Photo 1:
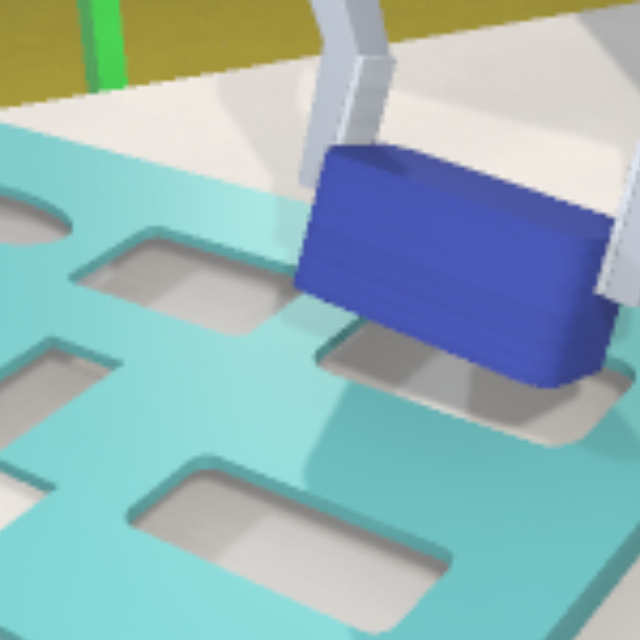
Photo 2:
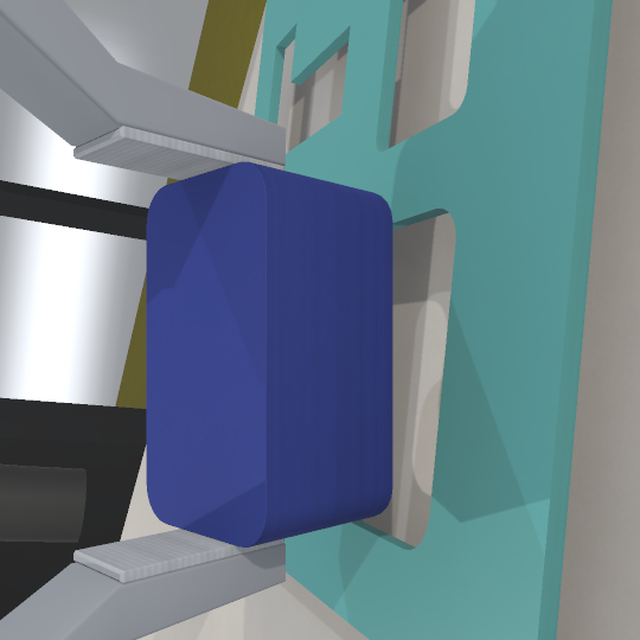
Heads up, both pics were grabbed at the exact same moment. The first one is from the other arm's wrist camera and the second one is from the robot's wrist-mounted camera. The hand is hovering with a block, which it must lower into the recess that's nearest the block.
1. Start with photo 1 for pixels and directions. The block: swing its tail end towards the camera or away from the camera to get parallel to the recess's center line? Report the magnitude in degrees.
towards, 16 degrees
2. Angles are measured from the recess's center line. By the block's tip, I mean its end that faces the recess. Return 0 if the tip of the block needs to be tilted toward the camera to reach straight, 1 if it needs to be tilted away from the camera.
1
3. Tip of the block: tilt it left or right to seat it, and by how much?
Right by 15°
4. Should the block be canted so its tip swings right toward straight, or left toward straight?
Right
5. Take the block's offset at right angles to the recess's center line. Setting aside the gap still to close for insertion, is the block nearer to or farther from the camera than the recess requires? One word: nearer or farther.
nearer
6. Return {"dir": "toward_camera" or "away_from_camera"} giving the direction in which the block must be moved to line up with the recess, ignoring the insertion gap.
{"dir": "away_from_camera"}
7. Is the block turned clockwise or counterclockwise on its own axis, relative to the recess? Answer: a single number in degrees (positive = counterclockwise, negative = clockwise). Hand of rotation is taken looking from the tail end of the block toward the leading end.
2
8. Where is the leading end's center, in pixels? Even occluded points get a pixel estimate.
(444, 325)
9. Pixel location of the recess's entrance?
(470, 365)
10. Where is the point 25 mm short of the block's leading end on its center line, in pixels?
(477, 203)
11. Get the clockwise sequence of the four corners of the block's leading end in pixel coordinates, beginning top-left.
(280, 283), (360, 269), (611, 368), (545, 393)
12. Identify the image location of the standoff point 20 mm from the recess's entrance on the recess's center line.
(469, 277)
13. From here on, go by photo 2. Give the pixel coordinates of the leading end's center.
(326, 354)
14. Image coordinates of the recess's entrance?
(391, 375)
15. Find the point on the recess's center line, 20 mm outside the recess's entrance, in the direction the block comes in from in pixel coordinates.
(291, 364)
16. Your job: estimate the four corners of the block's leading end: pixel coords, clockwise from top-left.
(269, 213), (393, 186), (393, 522), (269, 495)
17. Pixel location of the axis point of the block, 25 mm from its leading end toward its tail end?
(216, 354)
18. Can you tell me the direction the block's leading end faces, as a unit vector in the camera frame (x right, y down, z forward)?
[0.71, 0.00, 0.70]
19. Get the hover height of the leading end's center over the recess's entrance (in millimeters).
11 mm
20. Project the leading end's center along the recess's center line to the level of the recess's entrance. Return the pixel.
(378, 360)
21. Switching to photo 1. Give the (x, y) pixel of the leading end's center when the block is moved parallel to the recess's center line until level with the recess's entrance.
(445, 374)
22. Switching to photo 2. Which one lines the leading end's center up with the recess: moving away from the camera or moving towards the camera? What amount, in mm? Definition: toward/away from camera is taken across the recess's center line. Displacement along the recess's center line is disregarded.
towards, 6 mm
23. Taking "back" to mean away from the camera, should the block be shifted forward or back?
forward
